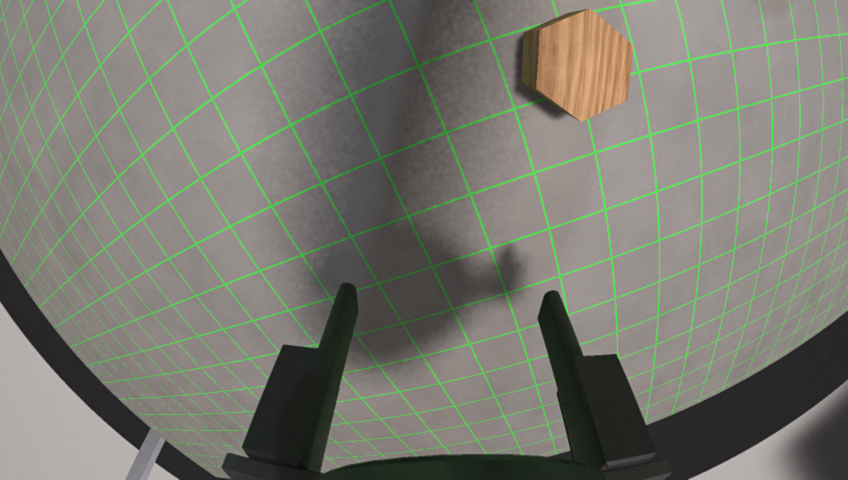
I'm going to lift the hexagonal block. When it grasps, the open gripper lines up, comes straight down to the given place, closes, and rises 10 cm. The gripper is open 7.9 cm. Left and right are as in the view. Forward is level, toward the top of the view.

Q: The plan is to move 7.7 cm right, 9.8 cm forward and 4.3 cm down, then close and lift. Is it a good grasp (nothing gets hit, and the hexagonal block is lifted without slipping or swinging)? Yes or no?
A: No
